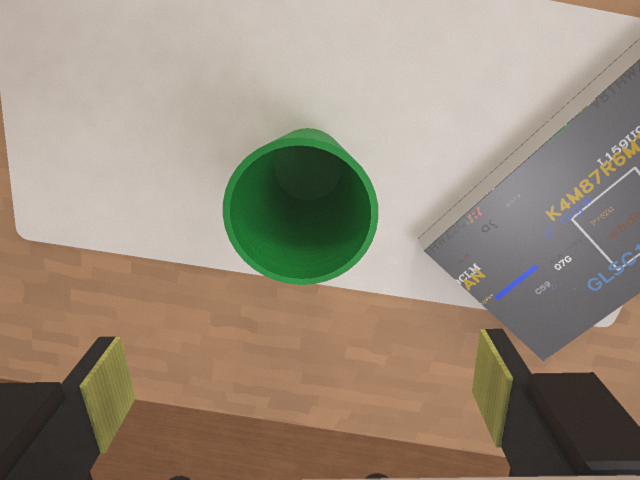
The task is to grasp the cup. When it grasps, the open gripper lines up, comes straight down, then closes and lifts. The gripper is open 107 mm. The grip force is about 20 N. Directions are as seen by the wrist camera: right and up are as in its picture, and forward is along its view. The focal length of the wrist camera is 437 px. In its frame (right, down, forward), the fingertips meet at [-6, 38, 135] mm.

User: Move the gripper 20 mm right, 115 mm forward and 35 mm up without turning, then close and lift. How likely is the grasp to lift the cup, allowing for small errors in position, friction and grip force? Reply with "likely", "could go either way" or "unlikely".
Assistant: could go either way

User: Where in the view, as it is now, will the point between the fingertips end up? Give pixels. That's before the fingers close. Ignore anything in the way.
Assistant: [343, 245]

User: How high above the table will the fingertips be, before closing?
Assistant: 65 mm
